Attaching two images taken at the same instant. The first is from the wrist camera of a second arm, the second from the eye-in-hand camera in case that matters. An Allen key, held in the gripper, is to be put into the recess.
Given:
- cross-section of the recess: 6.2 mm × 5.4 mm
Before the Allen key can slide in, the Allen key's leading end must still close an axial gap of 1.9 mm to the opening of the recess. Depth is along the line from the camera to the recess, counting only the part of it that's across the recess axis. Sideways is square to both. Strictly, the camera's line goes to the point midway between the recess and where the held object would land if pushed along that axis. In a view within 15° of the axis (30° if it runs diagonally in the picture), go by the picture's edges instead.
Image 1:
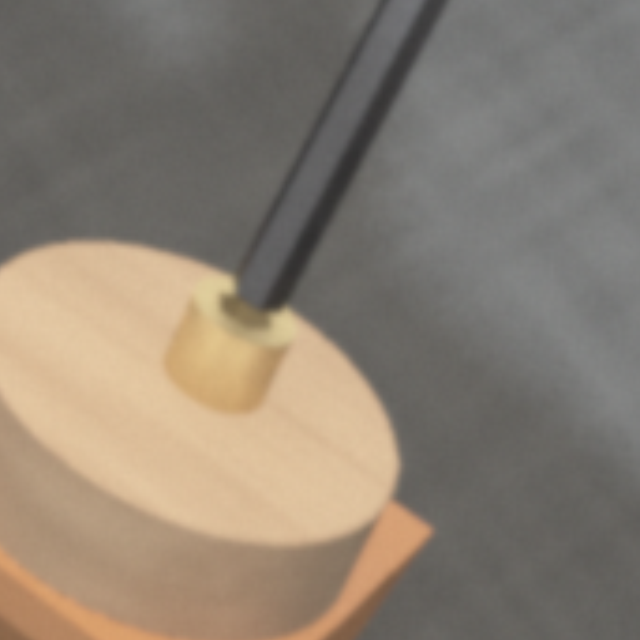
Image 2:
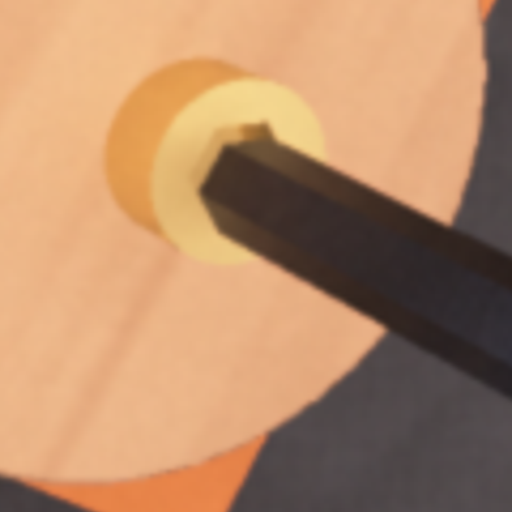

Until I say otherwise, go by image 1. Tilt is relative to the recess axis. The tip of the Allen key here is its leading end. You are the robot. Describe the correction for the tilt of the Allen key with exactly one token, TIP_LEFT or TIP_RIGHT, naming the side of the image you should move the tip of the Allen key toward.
TIP_RIGHT
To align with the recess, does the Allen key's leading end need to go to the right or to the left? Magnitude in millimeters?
0.4 mm left
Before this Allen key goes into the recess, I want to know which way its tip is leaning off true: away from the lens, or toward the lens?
Toward the lens
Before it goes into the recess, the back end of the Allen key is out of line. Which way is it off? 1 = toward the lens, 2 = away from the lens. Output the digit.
2
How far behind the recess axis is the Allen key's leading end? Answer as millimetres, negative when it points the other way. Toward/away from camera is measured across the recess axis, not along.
-0.6
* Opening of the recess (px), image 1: (245, 310)
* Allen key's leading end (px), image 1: (255, 298)
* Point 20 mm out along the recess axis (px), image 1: (327, 138)
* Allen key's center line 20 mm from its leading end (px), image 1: (350, 120)
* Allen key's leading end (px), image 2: (241, 183)
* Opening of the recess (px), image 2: (240, 171)
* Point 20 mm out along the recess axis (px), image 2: (383, 244)
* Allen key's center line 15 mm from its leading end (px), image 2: (375, 254)
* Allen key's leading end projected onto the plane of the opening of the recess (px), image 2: (229, 176)
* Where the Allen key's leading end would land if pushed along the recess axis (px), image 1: (247, 315)
